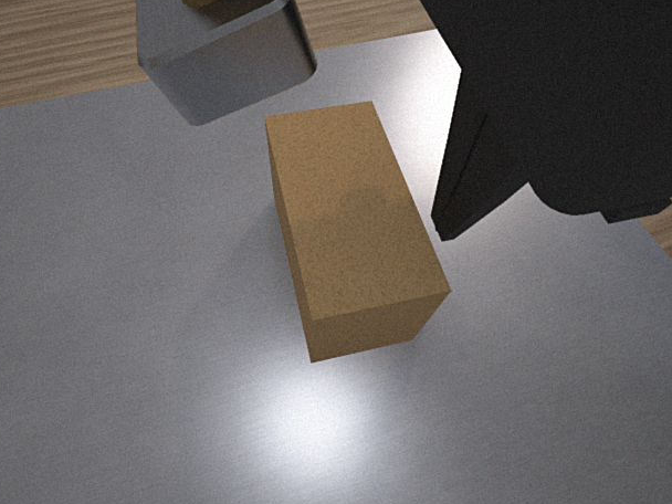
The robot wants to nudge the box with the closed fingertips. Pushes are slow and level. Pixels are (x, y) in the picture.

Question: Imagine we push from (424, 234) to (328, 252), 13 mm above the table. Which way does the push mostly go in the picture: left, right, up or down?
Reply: left

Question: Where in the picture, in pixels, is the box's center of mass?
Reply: (341, 232)

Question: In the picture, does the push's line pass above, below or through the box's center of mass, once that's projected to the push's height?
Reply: Through it

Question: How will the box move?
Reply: It slides along with almost no turn.
